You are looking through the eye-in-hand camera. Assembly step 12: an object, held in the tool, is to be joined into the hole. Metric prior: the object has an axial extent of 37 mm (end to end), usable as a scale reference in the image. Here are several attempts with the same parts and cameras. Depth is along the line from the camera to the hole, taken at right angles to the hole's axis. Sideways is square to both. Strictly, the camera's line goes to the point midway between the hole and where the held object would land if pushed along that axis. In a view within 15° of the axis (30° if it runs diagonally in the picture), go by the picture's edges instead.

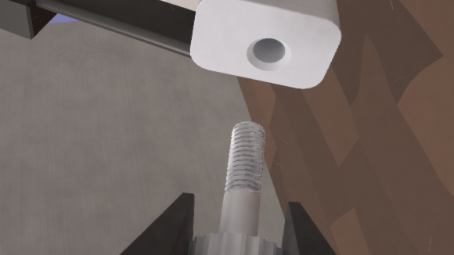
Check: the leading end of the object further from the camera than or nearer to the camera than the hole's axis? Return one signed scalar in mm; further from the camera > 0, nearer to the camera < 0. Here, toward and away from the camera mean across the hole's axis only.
+0.6
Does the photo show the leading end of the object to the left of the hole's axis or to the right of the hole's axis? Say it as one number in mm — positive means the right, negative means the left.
-3.5
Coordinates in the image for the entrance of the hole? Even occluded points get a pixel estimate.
(268, 54)
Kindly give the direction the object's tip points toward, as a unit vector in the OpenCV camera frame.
[0.12, -0.72, 0.68]

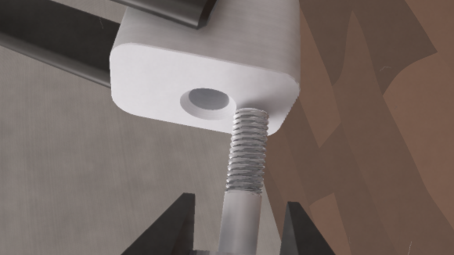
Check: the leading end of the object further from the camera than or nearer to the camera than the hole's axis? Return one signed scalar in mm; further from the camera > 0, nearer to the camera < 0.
+0.5
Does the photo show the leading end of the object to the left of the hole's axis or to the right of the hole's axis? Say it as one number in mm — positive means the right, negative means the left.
+9.8
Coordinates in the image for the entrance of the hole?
(207, 105)
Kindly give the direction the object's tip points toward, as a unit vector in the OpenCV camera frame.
[0.12, -0.91, 0.41]

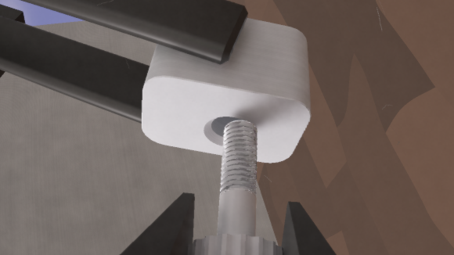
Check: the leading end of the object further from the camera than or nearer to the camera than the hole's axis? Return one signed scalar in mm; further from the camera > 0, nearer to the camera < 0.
-4.5
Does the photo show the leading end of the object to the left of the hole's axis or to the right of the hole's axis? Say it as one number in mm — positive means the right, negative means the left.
+2.8
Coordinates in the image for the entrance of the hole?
(228, 132)
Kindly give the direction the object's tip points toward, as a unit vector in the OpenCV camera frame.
[0.06, -0.74, 0.67]

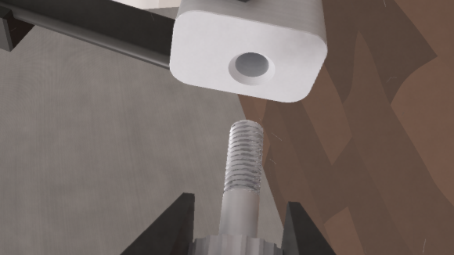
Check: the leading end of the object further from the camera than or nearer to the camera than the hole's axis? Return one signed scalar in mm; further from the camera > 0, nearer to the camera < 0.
0.0
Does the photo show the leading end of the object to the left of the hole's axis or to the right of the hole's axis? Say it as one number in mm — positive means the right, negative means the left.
0.0
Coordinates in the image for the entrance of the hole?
(251, 69)
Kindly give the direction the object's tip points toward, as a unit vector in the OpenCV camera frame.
[0.10, -0.74, 0.66]

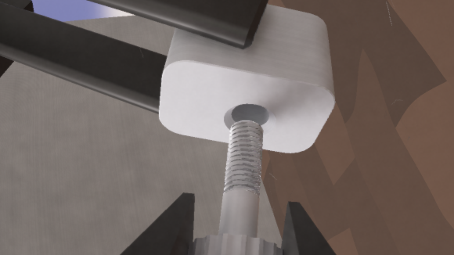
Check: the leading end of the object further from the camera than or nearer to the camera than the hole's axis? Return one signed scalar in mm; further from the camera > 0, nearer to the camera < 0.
0.0
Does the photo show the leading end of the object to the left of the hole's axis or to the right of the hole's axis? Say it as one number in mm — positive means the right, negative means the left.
-0.6
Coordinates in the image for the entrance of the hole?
(249, 121)
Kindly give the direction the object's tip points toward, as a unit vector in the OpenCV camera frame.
[0.10, -0.74, 0.67]

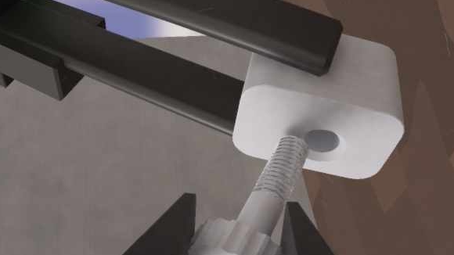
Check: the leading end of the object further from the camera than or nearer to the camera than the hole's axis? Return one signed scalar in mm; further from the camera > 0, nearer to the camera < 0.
-2.2
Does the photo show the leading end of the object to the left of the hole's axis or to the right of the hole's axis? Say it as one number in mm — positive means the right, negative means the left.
-6.6
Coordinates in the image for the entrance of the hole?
(321, 146)
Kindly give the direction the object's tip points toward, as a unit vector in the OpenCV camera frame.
[0.43, -0.57, 0.70]

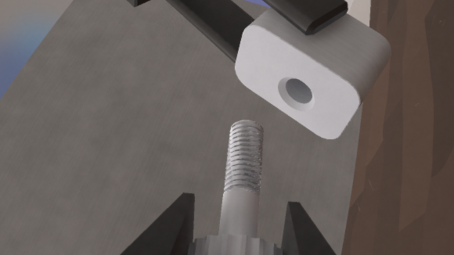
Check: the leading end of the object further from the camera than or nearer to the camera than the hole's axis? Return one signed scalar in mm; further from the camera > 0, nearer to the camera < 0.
-12.3
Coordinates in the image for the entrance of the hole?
(296, 94)
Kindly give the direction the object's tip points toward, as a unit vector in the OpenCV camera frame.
[0.10, -0.74, 0.66]
